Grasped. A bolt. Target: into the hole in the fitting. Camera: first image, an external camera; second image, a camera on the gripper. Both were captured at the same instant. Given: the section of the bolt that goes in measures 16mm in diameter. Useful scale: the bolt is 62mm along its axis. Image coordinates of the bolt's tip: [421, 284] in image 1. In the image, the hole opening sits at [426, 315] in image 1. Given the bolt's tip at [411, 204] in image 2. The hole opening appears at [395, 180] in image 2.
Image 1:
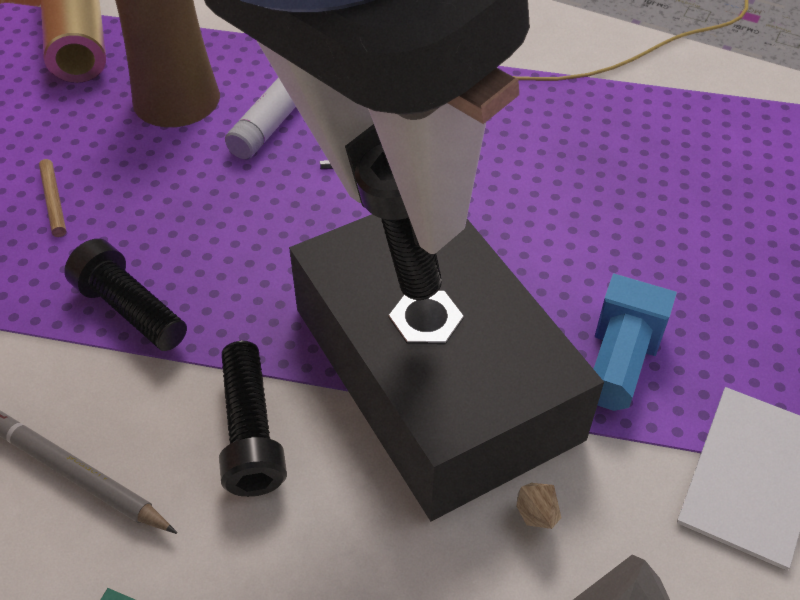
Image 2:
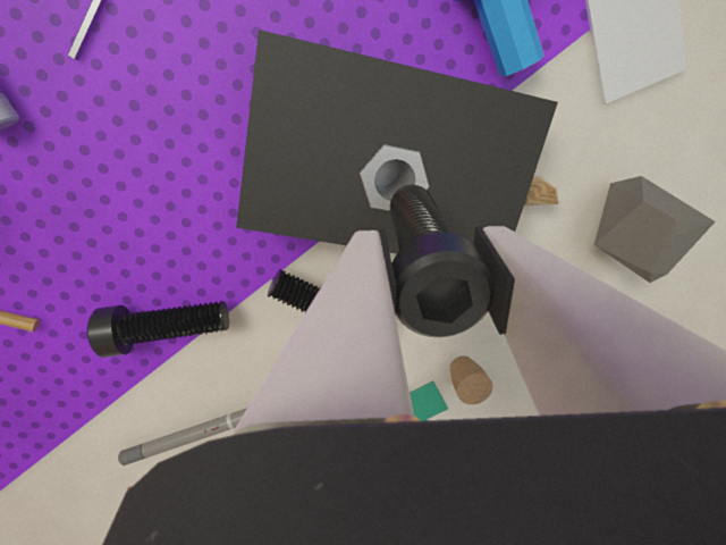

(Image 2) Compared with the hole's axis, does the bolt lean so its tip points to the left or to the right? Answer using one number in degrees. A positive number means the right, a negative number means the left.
4.5

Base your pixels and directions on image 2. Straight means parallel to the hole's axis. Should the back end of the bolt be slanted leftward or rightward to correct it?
It should be slanted rightward.

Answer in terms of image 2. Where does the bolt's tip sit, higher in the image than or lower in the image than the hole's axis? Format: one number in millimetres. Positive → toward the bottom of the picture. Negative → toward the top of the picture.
4.6

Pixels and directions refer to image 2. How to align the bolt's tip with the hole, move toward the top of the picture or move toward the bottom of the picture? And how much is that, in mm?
4.6 mm up

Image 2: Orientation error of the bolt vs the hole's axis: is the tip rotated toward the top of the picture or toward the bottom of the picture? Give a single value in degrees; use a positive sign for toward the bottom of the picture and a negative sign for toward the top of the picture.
-8.6
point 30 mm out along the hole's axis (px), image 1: [428, 264]
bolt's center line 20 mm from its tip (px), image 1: [412, 249]
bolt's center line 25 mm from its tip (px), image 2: [421, 234]
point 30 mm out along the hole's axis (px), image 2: [411, 195]
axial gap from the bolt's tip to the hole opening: 23.7 mm
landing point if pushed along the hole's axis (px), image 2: [398, 191]
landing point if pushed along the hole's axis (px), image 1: [419, 323]
